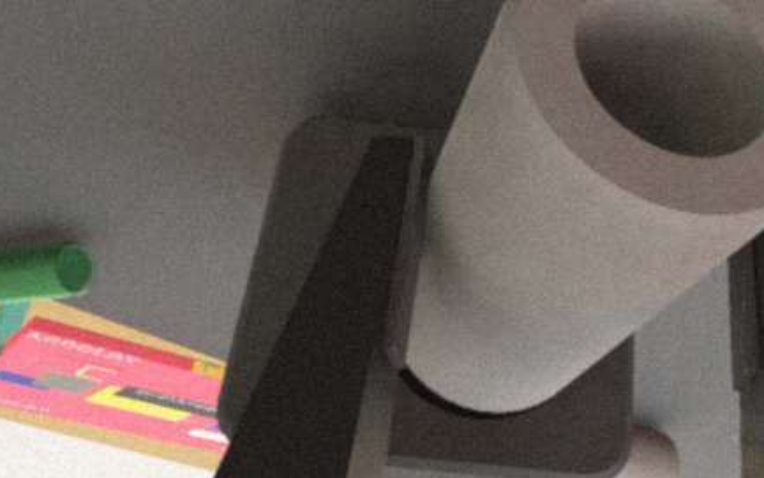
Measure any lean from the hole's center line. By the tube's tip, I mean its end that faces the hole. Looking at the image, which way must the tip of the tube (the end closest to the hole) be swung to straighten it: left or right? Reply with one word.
right
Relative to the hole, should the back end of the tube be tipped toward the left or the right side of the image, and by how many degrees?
Toward the left side, 11.1 degrees
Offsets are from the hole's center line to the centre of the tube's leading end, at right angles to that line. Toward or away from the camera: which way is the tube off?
Toward the camera
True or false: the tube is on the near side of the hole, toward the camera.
True
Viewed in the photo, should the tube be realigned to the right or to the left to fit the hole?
Left
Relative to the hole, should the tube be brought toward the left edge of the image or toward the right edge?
It should be brought toward the left edge.
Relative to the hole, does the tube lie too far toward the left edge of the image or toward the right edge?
It lies too far toward the right edge.
